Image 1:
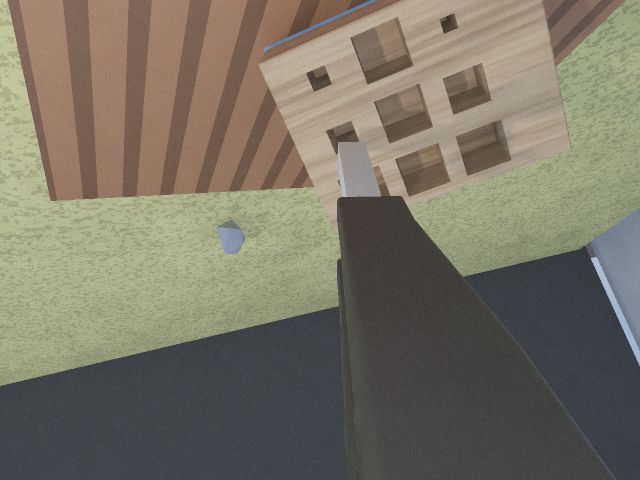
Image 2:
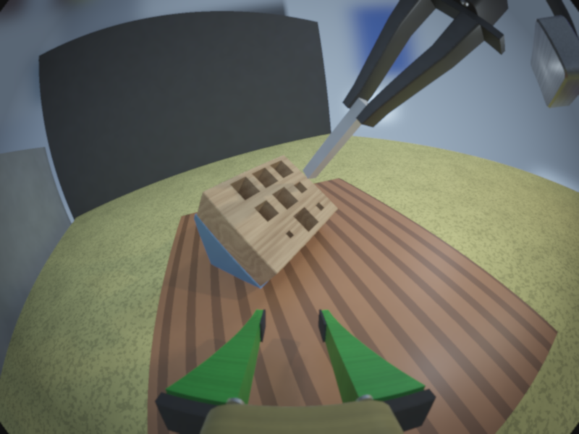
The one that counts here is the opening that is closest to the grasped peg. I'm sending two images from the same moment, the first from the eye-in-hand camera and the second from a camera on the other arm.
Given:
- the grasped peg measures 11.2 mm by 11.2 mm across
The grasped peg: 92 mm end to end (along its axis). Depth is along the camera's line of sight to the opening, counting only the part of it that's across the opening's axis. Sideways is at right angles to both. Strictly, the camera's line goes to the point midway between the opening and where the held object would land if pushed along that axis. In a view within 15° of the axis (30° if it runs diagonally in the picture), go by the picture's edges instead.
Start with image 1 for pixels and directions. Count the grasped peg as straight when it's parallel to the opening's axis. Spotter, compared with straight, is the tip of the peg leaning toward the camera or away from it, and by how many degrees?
Away from the camera, 2°

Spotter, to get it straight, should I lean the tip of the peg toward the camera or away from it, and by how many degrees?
Toward the camera, 2°

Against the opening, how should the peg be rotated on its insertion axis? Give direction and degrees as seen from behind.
Anticlockwise 22°

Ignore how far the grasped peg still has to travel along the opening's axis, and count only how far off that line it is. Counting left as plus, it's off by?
-2.9 mm

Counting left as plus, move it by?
2.9 mm

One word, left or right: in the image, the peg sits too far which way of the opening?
right

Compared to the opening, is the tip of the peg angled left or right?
Left.
